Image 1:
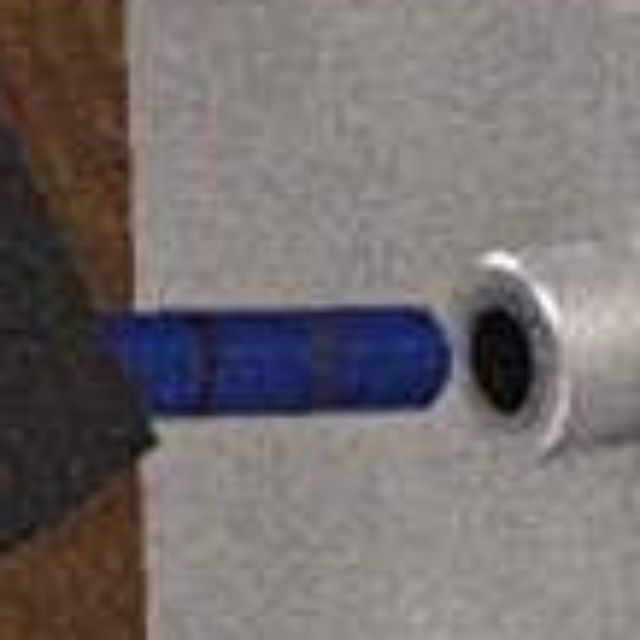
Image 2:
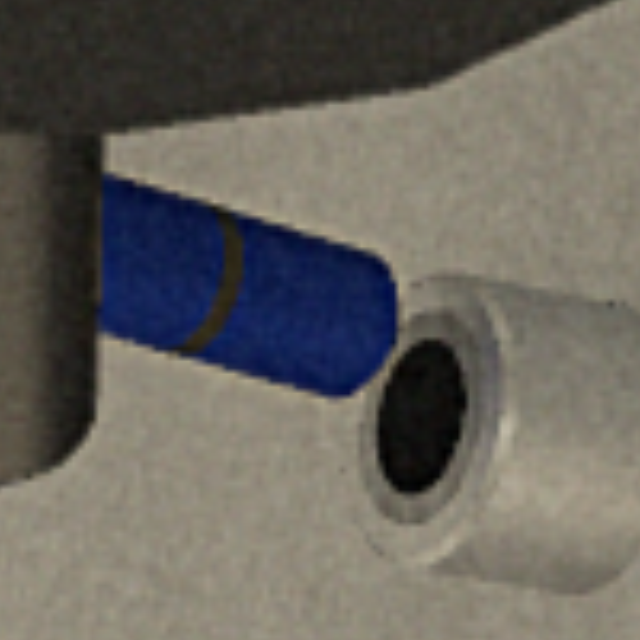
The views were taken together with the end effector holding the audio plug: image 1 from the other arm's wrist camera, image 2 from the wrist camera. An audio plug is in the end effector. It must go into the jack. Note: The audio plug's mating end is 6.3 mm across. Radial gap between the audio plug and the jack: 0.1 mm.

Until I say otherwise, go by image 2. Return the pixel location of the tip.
[365, 330]
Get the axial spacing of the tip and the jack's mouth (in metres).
0.0026 m
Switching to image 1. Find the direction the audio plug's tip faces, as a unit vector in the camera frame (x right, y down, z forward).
[0.72, -0.02, 0.69]
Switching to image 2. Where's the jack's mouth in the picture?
[421, 417]
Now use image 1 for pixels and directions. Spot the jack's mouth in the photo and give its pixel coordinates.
[501, 360]
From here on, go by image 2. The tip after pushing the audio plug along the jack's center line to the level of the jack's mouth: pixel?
[418, 340]
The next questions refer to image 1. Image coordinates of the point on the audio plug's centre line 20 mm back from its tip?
[134, 365]
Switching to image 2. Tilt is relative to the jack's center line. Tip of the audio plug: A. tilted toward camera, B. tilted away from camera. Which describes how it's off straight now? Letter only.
B
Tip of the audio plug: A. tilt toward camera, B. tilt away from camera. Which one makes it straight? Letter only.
A
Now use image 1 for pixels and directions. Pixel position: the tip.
[431, 357]
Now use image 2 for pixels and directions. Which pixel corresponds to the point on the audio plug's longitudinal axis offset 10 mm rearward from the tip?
[175, 274]
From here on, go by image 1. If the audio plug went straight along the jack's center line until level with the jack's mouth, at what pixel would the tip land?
[468, 351]
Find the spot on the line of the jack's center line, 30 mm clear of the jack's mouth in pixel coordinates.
[56, 436]
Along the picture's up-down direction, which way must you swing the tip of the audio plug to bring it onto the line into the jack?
Upward
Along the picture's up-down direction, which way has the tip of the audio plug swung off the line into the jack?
Downward
